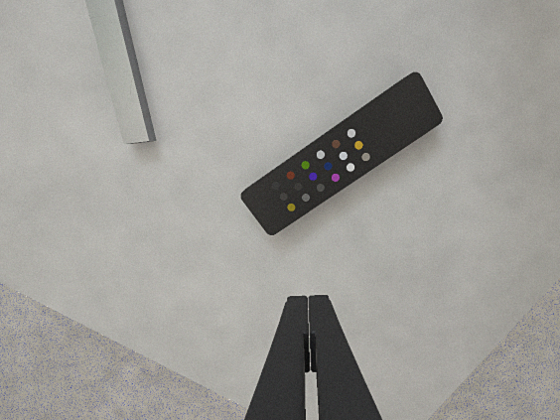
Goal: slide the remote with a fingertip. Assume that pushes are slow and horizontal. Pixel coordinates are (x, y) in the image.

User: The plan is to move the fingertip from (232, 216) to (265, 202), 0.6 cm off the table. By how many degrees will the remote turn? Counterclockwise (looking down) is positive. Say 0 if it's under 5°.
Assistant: 0
